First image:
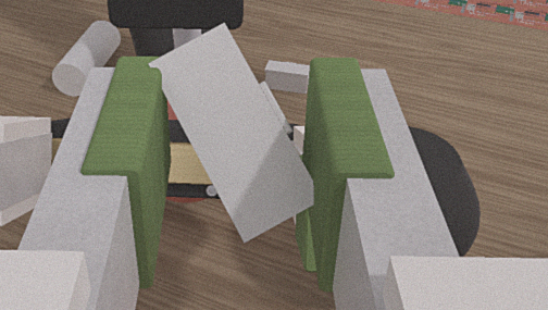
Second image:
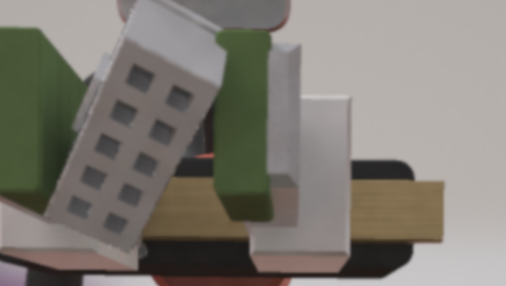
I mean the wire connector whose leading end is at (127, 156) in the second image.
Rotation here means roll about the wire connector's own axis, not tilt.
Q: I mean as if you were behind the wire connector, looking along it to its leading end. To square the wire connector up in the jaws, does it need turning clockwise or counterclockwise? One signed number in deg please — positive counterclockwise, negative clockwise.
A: -29.1

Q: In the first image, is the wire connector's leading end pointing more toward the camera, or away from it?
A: away

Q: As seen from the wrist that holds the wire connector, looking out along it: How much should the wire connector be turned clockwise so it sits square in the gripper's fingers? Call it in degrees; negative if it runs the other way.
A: +29.1

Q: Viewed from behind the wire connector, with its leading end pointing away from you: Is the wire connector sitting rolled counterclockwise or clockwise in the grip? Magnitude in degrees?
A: counterclockwise, 29.1°

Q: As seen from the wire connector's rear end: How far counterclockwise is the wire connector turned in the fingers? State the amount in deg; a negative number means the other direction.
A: +29.1
